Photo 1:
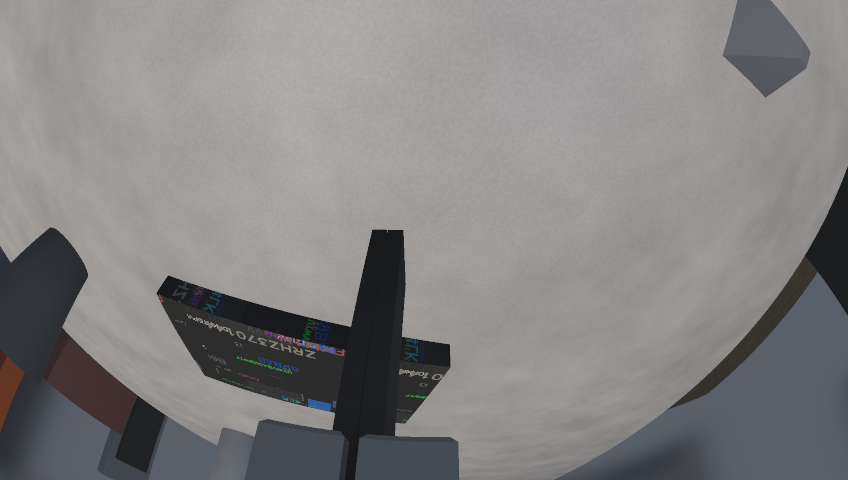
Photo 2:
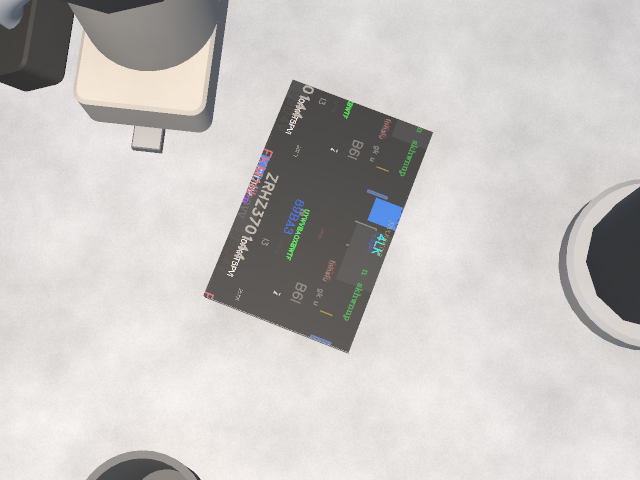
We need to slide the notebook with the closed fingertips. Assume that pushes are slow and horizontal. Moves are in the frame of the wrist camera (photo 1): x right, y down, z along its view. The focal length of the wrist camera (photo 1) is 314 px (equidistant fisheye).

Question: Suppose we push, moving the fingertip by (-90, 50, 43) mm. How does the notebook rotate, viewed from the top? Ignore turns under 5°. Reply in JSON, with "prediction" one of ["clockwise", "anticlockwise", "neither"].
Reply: {"prediction": "anticlockwise"}
